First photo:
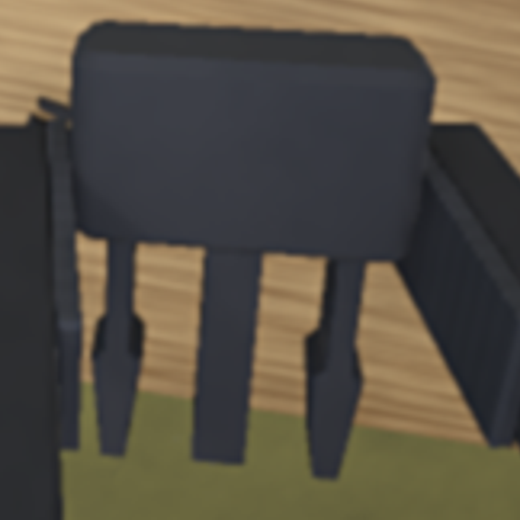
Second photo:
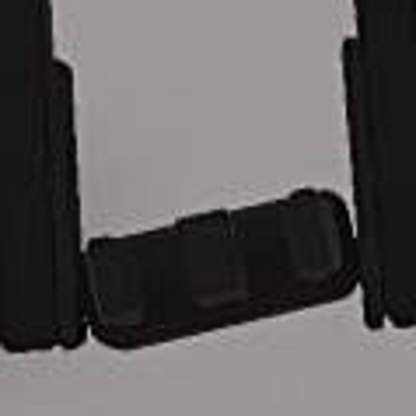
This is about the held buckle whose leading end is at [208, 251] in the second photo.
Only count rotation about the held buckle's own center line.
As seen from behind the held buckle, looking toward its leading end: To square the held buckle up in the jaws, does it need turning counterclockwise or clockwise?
Counterclockwise
